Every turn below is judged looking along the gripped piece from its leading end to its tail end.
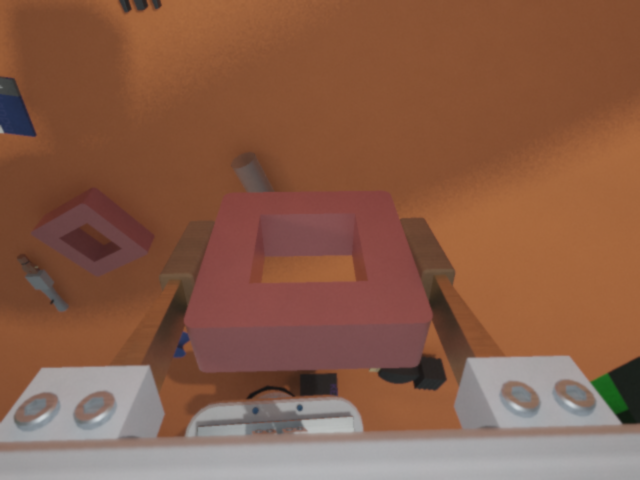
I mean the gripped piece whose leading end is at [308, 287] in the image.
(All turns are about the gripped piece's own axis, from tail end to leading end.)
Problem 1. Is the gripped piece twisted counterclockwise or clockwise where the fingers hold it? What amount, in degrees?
0 degrees
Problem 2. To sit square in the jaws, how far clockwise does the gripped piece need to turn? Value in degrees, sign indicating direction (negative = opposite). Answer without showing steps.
0
